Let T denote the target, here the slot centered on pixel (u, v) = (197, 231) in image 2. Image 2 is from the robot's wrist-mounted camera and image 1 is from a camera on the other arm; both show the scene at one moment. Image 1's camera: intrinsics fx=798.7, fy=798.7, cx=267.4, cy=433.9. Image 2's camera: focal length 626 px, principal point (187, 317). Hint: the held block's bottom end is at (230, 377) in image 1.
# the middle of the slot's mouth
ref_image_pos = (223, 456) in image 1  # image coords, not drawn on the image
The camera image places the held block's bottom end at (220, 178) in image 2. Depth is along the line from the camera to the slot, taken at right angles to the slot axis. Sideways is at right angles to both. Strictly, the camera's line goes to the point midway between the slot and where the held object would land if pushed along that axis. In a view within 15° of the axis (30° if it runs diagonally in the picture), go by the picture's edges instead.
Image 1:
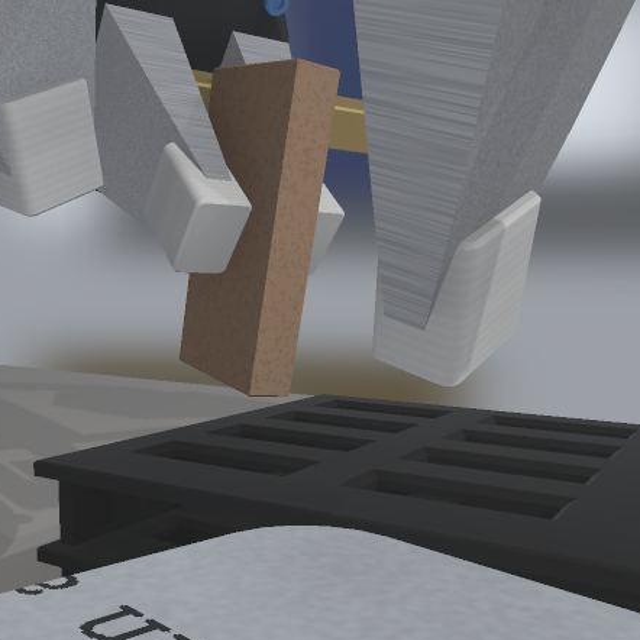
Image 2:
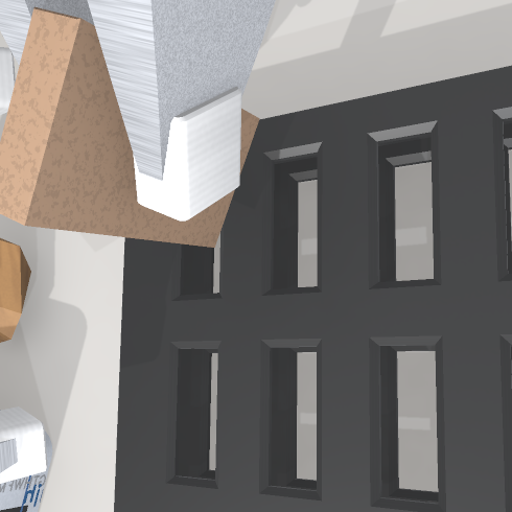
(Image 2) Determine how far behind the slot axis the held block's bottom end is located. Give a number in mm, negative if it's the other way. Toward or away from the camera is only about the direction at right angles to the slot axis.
-7

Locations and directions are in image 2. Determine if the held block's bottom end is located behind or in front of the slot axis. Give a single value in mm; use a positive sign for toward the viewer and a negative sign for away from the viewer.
7

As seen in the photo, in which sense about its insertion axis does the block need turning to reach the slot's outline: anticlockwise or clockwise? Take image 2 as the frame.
anticlockwise

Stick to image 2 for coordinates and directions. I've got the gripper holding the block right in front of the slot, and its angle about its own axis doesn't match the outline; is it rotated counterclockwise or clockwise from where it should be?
It's rotated 25° clockwise from where it should be.

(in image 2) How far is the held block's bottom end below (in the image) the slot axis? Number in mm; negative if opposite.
-12
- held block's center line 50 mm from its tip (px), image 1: (269, 93)
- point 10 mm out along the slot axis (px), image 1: (223, 399)
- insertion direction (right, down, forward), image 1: [-0.02, 0.98, 0.19]
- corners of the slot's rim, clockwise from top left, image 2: (180, 174), (219, 167), (216, 291), (177, 294)
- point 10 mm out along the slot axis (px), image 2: (175, 220)
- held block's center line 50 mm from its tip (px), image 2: (49, 124)
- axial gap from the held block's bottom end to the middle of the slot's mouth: 12 mm
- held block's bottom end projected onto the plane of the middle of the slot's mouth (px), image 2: (245, 195)
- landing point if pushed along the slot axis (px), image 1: (230, 441)

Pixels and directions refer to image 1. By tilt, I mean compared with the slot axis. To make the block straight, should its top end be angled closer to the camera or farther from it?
It should be angled farther from the camera.

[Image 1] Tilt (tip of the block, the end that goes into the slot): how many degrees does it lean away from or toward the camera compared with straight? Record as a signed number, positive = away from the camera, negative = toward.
6°
